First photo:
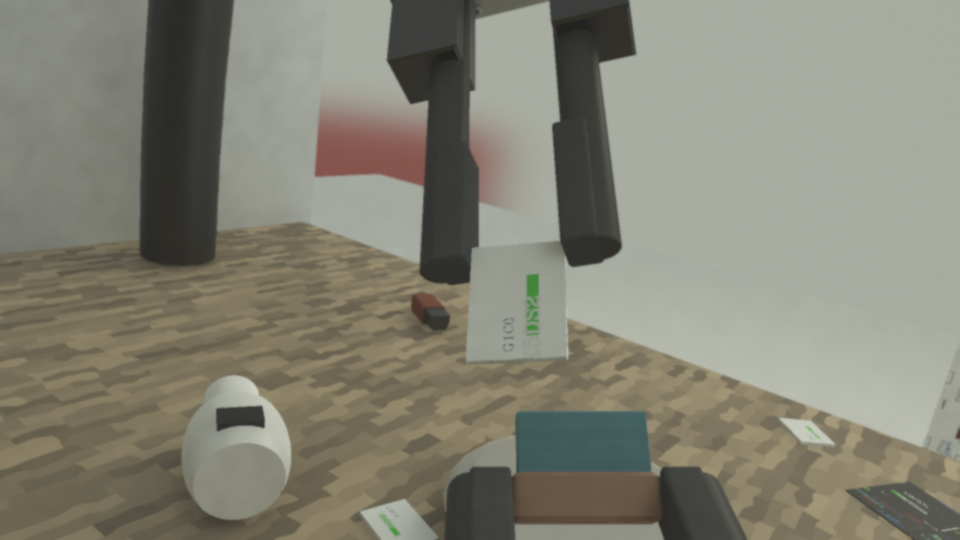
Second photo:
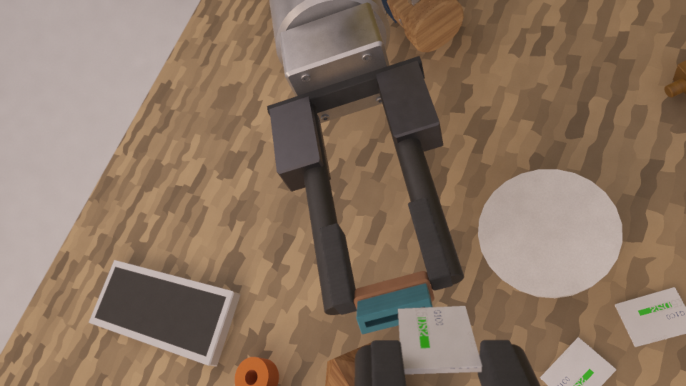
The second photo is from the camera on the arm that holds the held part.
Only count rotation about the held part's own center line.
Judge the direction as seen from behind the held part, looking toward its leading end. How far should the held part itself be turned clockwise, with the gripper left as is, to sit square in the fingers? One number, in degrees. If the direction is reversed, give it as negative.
4
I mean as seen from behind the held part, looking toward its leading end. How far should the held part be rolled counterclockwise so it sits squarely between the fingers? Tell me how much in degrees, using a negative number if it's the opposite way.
-4
